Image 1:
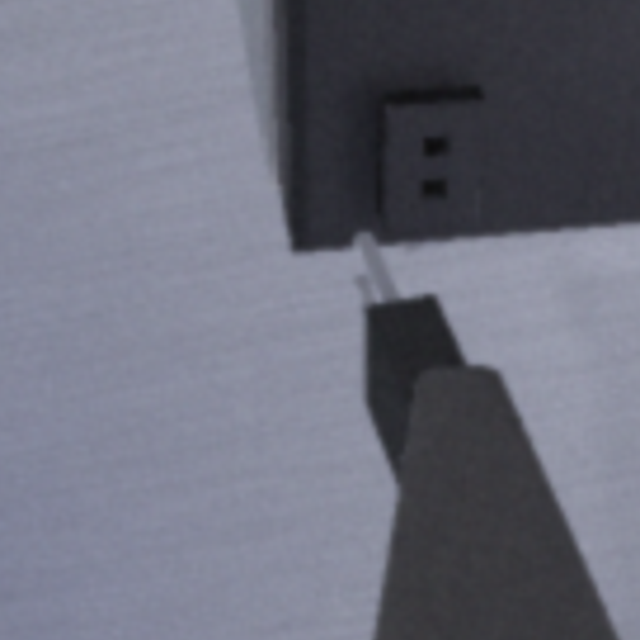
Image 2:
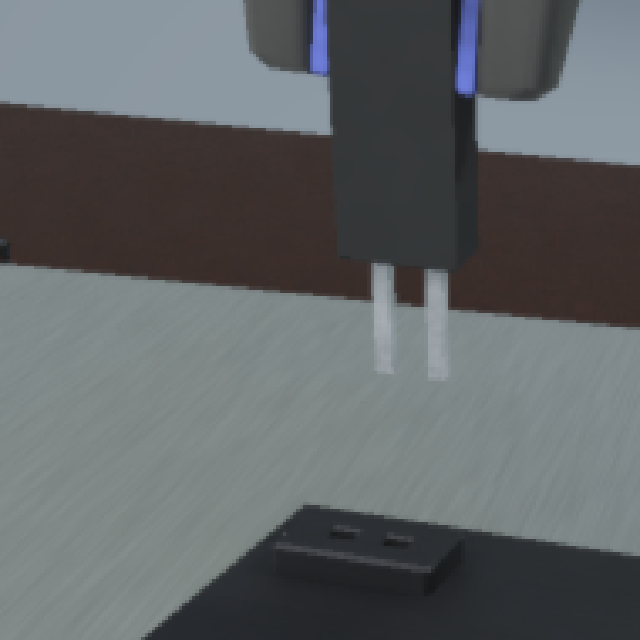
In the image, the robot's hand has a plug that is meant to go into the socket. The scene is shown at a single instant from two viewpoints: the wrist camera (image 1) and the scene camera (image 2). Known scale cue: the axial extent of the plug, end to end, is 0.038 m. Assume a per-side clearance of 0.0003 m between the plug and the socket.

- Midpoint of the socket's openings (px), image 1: (433, 169)
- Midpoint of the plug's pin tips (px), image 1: (362, 260)
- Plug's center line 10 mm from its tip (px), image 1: (393, 334)
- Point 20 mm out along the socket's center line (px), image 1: (472, 306)
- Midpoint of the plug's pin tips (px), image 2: (413, 372)
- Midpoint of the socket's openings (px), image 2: (369, 536)
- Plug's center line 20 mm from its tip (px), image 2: (406, 164)
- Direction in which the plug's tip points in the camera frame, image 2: [-0.04, 0.88, 0.47]
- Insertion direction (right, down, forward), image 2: [-0.08, 0.93, 0.36]
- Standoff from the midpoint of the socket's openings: 13 mm
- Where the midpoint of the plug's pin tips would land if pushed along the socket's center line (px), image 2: (409, 505)
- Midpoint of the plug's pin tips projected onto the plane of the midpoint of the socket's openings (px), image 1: (342, 172)
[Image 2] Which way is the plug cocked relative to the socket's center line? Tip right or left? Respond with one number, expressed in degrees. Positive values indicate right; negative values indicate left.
3
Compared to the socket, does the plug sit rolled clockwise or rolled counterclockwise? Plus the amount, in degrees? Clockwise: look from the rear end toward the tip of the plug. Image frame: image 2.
0 deg
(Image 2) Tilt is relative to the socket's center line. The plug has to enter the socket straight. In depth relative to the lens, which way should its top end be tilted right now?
Away from the lens
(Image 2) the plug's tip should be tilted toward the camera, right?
yes
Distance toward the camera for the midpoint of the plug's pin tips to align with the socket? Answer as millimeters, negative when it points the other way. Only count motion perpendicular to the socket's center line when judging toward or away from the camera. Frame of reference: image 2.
8
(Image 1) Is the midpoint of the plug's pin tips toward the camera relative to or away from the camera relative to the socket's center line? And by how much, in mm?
Toward, 2 mm
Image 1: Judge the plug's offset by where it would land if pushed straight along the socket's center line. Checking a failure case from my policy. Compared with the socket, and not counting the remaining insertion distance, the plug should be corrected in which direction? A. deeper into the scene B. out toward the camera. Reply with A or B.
A
